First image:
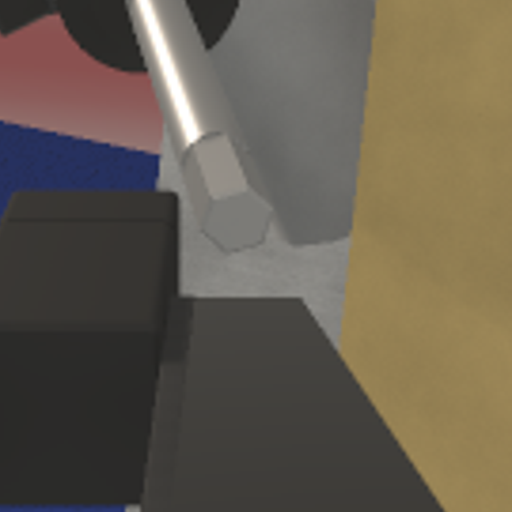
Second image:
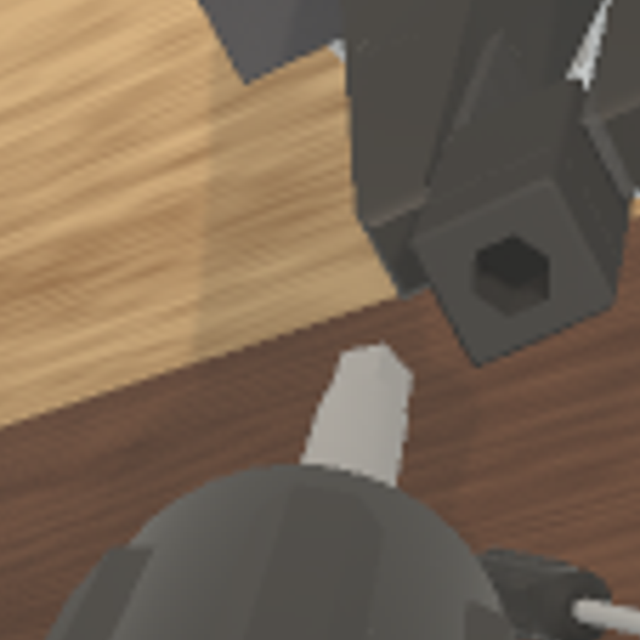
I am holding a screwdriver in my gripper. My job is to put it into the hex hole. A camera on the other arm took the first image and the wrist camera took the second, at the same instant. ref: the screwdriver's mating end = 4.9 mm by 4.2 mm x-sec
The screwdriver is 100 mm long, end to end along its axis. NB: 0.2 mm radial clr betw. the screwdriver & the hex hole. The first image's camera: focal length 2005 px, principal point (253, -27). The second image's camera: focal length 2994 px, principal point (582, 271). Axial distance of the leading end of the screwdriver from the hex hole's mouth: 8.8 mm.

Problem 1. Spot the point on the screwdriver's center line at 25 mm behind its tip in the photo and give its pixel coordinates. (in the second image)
(345, 484)

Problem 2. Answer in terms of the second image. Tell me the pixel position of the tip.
(371, 382)

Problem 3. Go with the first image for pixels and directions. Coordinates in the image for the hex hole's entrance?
(96, 263)

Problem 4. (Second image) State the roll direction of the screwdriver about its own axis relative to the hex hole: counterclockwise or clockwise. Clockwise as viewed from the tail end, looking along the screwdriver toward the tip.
Clockwise

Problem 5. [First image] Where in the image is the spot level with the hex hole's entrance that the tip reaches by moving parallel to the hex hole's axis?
(236, 263)

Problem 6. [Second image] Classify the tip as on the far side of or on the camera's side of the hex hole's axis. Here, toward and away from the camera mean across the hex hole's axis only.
Far side

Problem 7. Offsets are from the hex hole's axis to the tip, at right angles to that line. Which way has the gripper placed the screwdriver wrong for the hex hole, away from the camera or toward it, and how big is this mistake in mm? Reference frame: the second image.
Away from the camera, 5.7 mm.

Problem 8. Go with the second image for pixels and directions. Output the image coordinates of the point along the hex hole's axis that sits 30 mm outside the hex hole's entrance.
(457, 469)

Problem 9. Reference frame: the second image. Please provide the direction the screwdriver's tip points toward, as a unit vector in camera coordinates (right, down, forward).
[-0.02, -0.17, 0.99]

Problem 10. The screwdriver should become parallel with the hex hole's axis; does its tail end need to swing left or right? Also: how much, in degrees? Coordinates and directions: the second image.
Left, 2°

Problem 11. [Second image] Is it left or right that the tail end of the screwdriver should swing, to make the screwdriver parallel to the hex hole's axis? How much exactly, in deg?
Left, 2°

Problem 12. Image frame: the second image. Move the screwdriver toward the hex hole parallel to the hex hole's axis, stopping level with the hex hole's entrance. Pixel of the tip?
(391, 330)

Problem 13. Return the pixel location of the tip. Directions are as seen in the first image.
(237, 221)

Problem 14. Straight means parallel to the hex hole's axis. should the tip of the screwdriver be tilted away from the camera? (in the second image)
no

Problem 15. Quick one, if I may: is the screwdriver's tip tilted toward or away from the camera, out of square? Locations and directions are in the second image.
Away

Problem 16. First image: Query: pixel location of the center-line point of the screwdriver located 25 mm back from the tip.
(190, 95)

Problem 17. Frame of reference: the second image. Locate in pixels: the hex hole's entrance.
(511, 276)

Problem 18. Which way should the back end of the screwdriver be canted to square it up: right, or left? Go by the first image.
It should be canted right.

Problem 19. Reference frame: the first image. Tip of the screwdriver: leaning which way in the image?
Right

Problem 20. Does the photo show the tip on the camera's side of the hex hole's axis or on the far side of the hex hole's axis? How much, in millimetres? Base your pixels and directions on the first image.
Camera's side, 1.2 mm

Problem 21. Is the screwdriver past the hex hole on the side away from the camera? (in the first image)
No
